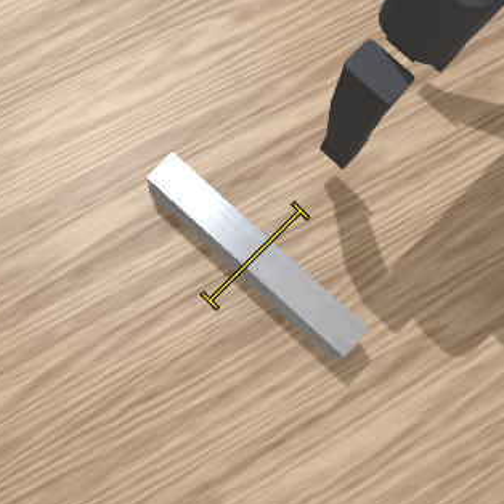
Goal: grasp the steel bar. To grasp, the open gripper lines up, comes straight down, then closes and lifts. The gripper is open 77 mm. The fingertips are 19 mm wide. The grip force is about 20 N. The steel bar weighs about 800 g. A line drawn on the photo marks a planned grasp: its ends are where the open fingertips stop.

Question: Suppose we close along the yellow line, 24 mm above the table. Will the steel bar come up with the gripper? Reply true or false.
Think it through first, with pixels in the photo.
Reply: Open fingertips: (209, 300) and (300, 210)
Way in: clear.
The fingers overlap it by 6 mm from their tips.
Width at the pads: 21 mm
Once gripped, the pads press on it head-on.
Weight: about 800 g
Center of mass: (252, 257), 1 mm horizontally from the middle of where it's gripped
The pads can hold that.
Answer: true
